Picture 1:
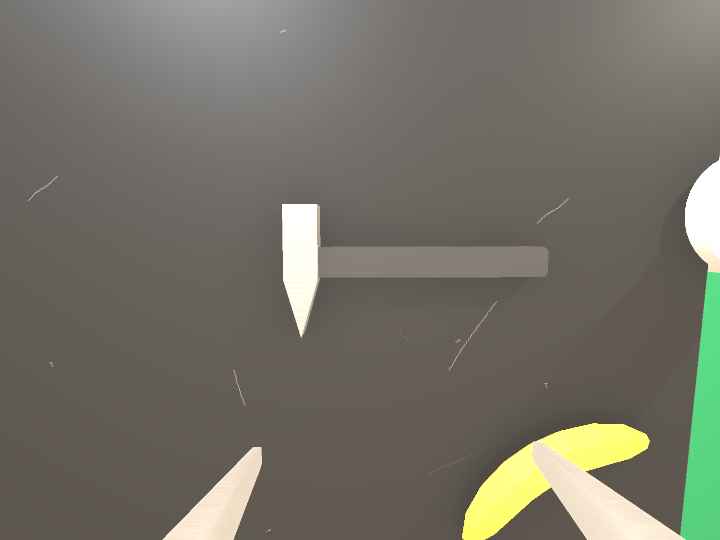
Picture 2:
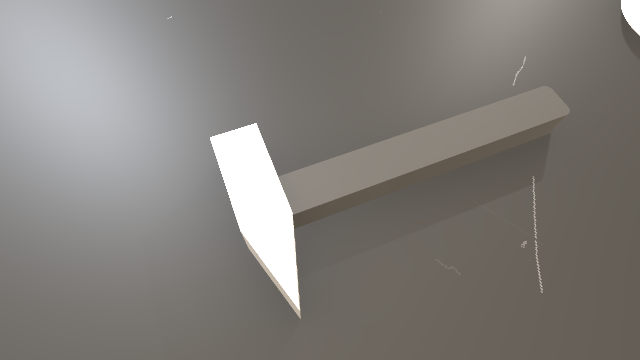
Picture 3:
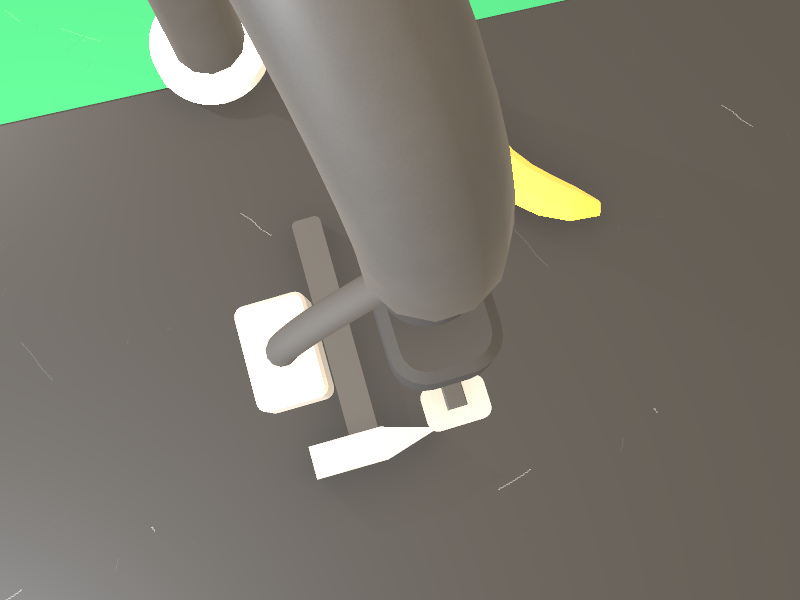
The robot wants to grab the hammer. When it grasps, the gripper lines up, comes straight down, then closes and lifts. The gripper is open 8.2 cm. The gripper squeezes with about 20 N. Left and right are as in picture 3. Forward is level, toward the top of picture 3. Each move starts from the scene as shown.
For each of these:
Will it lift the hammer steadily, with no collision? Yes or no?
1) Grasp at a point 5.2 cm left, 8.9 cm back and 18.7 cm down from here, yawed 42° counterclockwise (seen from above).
No
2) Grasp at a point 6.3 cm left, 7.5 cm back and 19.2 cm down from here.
Yes
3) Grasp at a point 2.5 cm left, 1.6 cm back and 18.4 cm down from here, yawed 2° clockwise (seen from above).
No
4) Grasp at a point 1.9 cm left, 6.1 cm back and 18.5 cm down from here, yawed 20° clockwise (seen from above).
Yes
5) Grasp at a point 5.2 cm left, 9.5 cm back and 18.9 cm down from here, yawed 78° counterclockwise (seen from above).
No
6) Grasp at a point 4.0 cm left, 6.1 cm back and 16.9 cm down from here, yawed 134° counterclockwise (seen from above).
No
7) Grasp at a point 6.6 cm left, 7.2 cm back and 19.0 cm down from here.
Yes
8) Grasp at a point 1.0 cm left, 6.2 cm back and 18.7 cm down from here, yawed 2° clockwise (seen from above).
Yes
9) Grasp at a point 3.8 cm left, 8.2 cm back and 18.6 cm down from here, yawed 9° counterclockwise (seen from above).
Yes
